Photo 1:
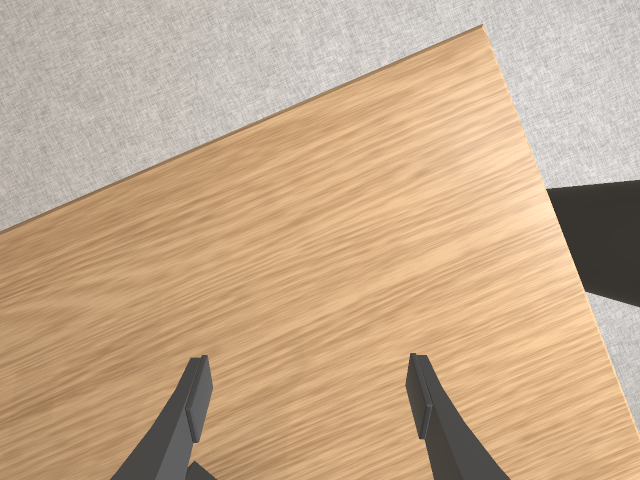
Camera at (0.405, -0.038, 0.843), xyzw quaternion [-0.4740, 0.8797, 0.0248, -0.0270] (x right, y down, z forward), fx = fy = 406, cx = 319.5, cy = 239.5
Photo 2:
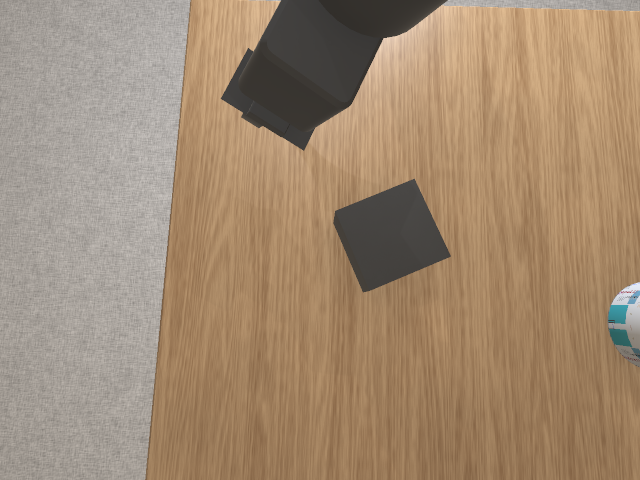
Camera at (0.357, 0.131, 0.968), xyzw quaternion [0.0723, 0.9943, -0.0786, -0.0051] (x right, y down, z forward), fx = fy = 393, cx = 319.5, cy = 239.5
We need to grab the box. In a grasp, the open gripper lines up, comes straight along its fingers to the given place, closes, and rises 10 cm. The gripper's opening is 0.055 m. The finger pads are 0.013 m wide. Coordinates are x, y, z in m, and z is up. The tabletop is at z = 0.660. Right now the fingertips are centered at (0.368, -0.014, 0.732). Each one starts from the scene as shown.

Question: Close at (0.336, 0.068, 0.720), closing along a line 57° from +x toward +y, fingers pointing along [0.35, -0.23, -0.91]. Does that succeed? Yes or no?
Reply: No

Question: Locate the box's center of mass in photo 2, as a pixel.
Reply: (387, 238)

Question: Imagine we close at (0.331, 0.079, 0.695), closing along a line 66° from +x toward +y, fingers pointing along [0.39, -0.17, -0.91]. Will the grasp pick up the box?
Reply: No
